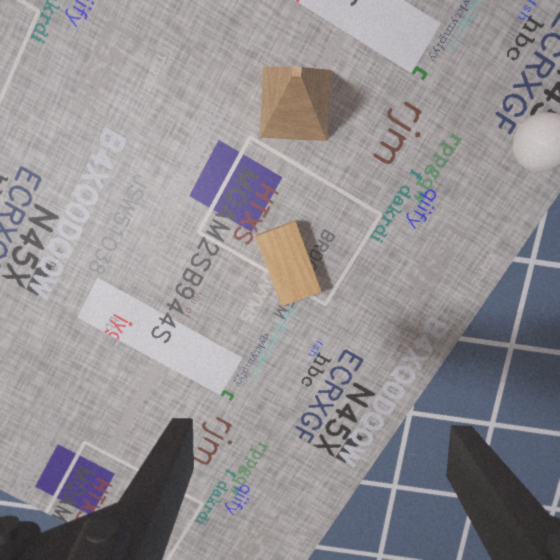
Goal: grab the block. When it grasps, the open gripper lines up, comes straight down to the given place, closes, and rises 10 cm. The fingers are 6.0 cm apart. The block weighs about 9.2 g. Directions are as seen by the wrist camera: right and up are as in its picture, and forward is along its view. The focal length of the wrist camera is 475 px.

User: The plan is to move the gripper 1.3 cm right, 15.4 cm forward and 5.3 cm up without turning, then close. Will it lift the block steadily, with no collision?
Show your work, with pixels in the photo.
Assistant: Open fingertips: (266, 254) and (373, 256)
Their height above the table: 0.1 cm
Way in: a finger hits the block at (265, 263).
Answer: No

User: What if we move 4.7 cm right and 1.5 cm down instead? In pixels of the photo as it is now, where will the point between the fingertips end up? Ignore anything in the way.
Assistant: (518, 511)

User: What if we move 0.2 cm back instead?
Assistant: (321, 451)

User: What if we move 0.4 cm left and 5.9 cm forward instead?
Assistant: (294, 389)

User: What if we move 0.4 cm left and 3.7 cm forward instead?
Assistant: (297, 406)

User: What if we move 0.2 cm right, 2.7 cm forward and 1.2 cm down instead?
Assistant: (318, 457)

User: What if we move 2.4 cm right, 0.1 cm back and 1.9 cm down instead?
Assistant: (424, 530)

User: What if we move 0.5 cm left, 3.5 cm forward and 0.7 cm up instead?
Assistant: (294, 386)
